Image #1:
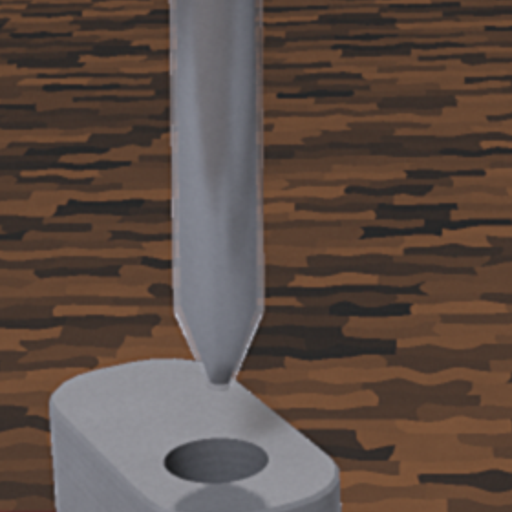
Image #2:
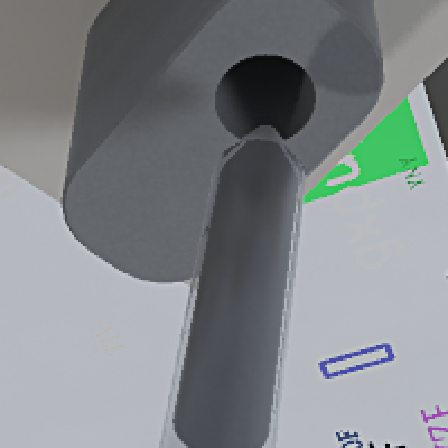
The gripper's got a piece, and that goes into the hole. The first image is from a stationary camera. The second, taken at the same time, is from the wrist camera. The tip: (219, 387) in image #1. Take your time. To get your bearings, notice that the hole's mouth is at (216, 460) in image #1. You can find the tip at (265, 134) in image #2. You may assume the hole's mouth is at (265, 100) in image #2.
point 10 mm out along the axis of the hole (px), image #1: (212, 392)

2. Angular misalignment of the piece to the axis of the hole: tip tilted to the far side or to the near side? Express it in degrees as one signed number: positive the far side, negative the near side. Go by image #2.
0.0

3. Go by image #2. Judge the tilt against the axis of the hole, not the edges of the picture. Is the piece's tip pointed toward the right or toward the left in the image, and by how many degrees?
Toward the right, 5.8°
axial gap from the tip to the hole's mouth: 10.7 mm
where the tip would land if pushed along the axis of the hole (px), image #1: (223, 461)
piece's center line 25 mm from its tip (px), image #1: (217, 206)
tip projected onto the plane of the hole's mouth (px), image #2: (264, 94)

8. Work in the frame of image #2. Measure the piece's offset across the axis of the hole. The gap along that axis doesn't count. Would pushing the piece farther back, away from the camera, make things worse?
No

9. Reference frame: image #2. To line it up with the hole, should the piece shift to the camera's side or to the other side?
the other side

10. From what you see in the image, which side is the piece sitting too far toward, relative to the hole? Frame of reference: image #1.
The right

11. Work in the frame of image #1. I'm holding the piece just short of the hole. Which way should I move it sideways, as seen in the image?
Left.
